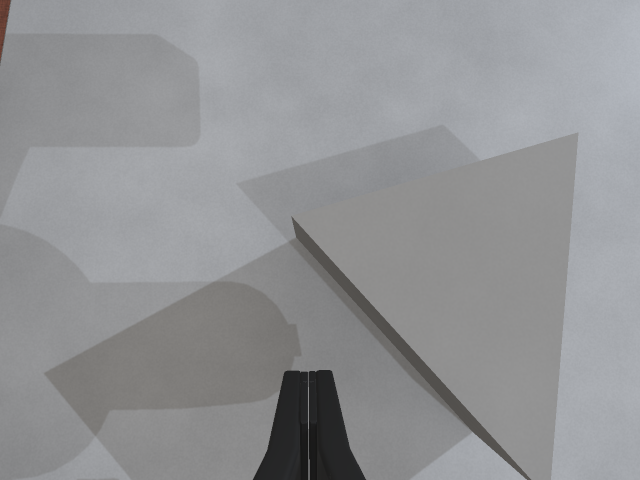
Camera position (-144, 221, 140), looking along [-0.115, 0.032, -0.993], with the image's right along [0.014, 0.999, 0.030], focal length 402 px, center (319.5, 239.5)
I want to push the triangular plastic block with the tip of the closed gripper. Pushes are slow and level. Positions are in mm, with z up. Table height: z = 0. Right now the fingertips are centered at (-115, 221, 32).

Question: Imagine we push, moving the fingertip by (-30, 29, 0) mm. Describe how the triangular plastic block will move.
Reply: It slides, and turns clockwise by about 20° (seen from above).

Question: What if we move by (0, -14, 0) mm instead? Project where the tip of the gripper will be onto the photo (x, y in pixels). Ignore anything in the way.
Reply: (252, 402)

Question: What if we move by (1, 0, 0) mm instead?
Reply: (308, 403)

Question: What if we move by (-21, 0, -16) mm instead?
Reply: (307, 315)

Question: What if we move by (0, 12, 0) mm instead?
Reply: (355, 400)

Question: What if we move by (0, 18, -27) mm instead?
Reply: (362, 376)
